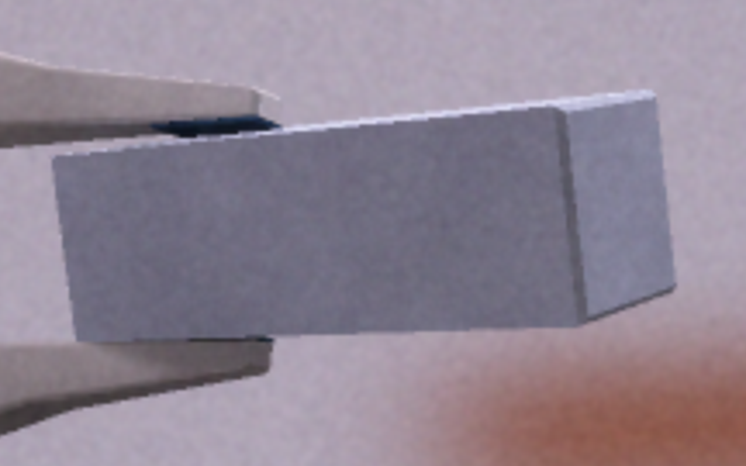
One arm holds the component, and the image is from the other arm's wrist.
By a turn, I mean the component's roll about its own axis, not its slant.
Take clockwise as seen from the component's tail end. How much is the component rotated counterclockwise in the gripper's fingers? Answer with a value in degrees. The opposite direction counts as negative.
-16
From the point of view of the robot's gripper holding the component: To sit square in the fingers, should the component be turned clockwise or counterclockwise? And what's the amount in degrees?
counterclockwise, 16°
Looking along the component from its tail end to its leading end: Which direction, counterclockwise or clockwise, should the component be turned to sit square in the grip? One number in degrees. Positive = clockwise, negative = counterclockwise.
-16
